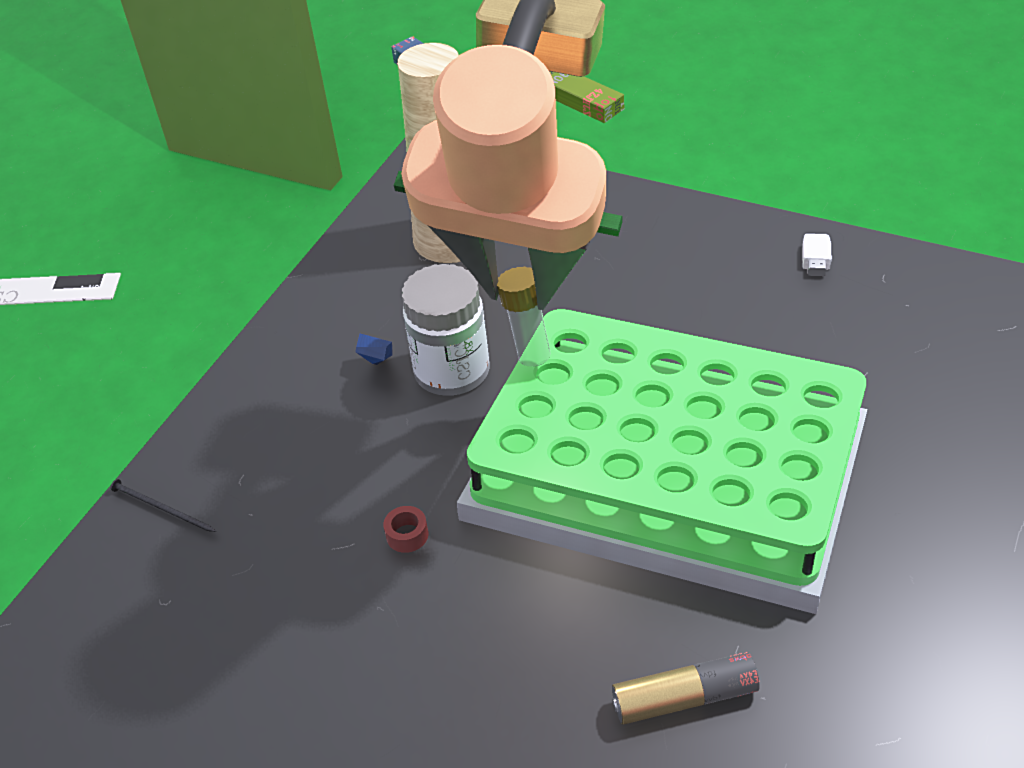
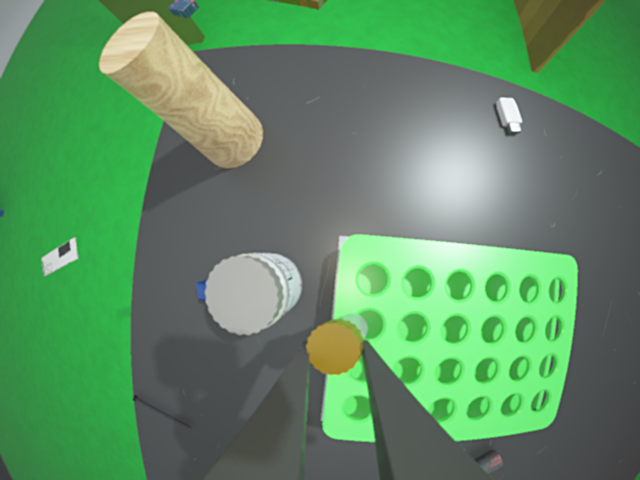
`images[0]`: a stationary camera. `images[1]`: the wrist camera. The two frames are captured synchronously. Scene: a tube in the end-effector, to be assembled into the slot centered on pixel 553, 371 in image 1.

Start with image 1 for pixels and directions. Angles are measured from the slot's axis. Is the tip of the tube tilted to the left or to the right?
The tip is tilted to the right.
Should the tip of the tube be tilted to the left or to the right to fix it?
The tip should be tilted to the left.
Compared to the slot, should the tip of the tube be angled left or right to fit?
Left.
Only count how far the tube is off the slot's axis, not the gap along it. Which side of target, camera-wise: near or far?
Far.
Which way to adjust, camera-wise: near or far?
Near.
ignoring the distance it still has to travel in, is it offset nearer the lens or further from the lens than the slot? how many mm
further from the lens, 2 mm
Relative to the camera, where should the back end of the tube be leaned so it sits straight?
Toward the camera
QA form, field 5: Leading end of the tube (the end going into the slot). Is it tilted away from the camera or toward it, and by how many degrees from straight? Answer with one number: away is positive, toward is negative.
-2°
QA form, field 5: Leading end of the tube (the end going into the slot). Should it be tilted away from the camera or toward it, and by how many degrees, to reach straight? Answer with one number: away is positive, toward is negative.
2°
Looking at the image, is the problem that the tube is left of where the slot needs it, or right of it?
It's left of it.
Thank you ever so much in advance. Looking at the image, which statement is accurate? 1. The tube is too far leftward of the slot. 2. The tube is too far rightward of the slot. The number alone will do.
1
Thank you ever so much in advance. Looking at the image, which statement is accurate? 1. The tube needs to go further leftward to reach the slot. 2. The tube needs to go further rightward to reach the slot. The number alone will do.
2
